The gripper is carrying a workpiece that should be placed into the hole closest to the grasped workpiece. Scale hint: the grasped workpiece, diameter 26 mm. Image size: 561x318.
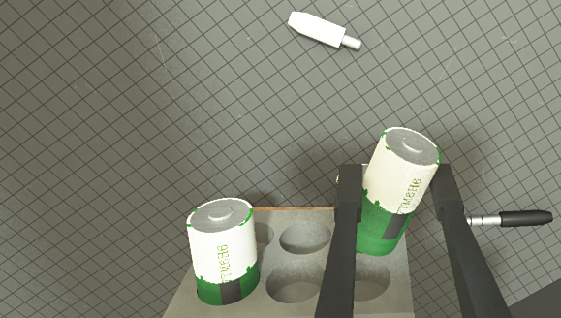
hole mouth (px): [361, 278]
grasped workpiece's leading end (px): [370, 232]
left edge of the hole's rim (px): [332, 279]
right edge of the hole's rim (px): [390, 277]
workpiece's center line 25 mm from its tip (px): [390, 191]
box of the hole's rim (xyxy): [332, 257, 390, 301]
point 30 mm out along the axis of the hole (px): [361, 223]
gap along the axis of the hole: 23.6 mm
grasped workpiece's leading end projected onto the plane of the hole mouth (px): [370, 274]
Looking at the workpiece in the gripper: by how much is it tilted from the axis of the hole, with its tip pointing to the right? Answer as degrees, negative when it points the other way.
-19
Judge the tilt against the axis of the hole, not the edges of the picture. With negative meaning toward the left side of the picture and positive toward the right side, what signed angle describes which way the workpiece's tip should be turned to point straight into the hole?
+19°
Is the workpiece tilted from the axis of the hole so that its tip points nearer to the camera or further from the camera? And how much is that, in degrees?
8° further
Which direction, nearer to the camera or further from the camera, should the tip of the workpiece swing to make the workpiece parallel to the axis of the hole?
nearer
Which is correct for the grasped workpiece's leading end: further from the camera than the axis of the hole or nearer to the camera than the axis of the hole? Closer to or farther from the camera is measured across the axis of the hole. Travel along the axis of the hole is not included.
further
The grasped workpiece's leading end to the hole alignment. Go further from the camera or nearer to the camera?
nearer
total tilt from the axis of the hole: 21°
